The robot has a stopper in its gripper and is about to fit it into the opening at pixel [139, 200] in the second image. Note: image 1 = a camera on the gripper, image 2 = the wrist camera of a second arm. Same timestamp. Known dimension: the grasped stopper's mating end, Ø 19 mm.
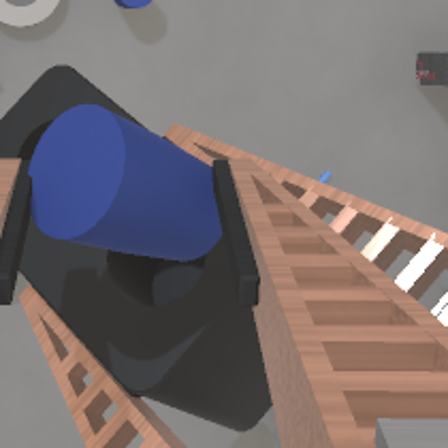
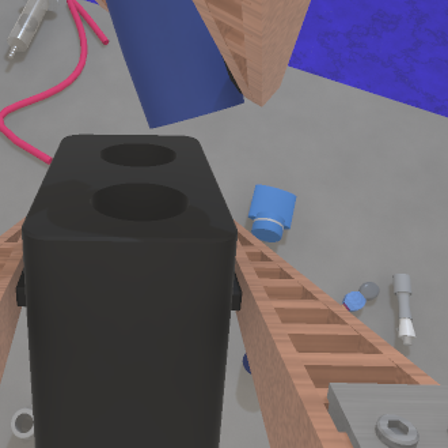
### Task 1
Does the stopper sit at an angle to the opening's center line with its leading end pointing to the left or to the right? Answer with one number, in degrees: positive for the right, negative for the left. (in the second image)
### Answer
+17
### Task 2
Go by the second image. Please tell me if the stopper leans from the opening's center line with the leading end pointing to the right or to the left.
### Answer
right
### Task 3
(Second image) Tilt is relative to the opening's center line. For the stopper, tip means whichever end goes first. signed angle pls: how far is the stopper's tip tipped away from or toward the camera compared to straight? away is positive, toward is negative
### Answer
-13°
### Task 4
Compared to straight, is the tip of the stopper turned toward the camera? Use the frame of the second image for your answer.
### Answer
Yes
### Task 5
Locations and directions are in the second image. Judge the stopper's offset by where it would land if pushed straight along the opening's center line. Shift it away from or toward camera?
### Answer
Away
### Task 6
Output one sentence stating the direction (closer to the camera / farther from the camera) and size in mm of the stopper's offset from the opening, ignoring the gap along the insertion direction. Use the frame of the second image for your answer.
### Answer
The stopper is 7 mm closer to the camera.
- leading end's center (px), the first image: (188, 210)
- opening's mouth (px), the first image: (155, 253)
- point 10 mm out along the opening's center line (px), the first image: (137, 238)
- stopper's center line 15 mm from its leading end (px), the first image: (128, 189)
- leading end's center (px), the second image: (196, 115)
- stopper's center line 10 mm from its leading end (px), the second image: (181, 59)
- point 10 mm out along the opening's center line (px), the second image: (140, 152)
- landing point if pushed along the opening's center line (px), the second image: (190, 217)
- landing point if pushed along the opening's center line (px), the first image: (218, 242)
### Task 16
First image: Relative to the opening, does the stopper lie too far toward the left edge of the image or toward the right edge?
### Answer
It lies too far toward the right edge.
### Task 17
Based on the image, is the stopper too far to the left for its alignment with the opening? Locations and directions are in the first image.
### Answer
No
